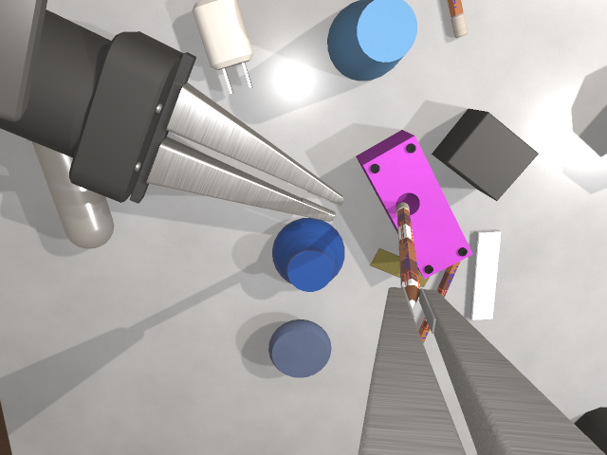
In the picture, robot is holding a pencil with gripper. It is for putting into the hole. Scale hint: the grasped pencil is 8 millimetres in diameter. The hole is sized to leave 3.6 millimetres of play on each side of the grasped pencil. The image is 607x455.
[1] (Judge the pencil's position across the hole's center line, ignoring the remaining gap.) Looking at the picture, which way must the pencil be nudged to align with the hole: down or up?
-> Up
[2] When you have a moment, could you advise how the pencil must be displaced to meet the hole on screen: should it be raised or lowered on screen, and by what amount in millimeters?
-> Raised, 2.2 mm
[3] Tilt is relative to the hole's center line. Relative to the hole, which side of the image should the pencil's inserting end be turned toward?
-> Left
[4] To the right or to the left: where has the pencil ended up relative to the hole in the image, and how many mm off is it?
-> To the left, 3.4 mm
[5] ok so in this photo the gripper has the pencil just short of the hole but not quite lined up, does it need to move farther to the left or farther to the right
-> farther to the right
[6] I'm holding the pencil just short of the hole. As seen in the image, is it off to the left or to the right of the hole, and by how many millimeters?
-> To the left, 3.4 mm
